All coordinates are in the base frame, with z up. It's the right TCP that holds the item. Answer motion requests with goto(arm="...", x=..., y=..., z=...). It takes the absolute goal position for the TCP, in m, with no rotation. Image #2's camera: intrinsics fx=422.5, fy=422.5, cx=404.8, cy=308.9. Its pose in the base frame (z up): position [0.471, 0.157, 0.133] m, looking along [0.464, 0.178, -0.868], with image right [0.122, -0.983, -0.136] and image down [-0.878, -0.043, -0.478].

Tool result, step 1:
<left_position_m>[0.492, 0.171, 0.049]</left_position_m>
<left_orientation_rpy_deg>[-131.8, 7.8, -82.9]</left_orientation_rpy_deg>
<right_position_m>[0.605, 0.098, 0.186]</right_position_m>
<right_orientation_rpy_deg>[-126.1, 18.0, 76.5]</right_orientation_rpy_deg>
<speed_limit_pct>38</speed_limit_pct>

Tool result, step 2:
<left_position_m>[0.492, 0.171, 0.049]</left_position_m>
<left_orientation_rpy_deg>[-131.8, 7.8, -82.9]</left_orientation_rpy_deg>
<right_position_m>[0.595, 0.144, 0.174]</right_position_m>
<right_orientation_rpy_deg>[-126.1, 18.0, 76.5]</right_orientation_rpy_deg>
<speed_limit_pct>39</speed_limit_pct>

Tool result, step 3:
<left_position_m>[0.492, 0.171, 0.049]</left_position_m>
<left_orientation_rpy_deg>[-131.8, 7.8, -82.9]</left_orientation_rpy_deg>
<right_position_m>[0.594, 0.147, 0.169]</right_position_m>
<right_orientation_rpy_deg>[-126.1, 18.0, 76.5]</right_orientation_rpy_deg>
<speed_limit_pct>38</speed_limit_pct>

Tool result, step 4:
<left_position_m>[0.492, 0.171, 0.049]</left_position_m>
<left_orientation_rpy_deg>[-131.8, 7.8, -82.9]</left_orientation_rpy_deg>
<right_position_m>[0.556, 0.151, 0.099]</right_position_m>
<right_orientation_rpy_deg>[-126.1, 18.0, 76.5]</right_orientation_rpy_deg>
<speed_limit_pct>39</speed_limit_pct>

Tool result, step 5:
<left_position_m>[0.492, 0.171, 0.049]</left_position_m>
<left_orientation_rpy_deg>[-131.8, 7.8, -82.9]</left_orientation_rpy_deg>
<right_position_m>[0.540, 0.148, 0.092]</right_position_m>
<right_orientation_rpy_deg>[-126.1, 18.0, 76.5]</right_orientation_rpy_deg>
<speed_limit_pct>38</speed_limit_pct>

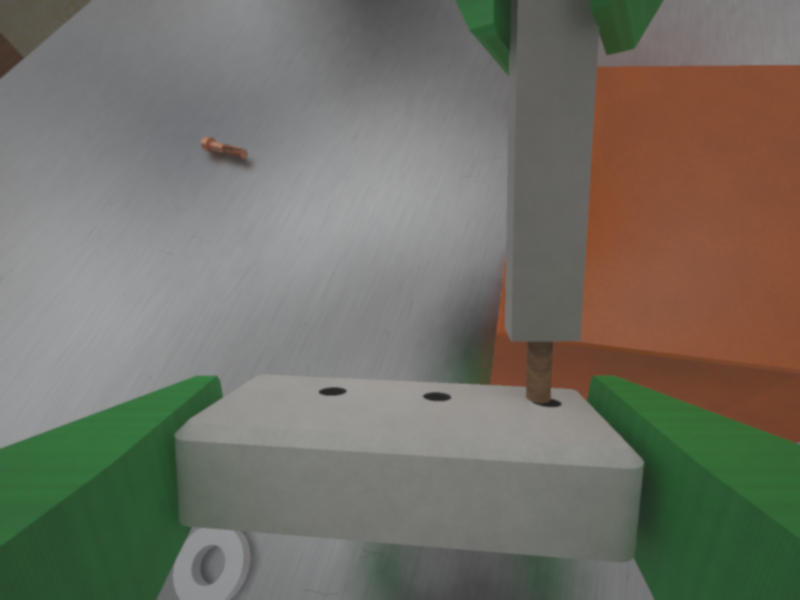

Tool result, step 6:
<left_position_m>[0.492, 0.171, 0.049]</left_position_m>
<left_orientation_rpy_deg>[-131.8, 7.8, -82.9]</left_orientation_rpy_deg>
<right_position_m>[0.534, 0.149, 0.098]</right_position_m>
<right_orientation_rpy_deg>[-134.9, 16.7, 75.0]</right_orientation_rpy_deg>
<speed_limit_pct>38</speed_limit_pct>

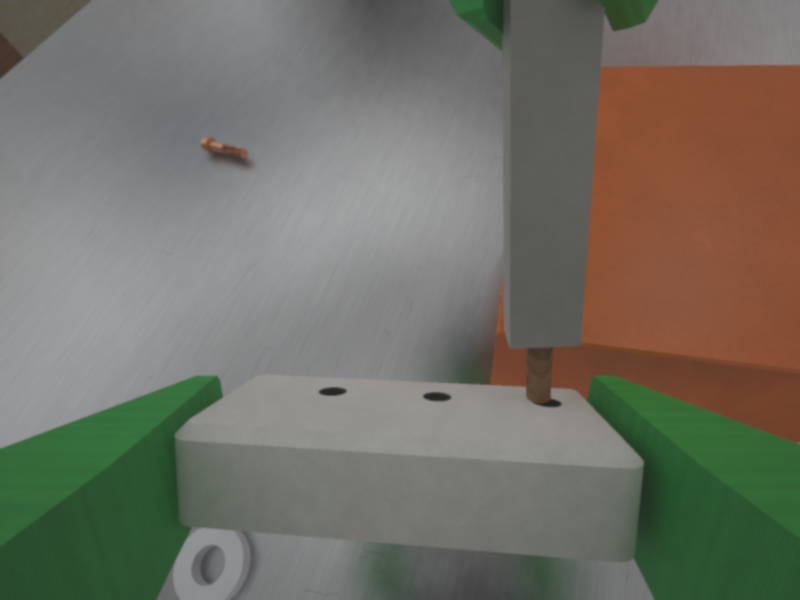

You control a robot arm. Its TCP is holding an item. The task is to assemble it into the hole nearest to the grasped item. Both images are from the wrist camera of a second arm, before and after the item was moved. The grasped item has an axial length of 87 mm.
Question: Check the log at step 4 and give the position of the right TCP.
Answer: [0.556, 0.151, 0.099]
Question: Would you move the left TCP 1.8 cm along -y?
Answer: goto(arm="left", x=0.492, y=0.153, z=0.049)
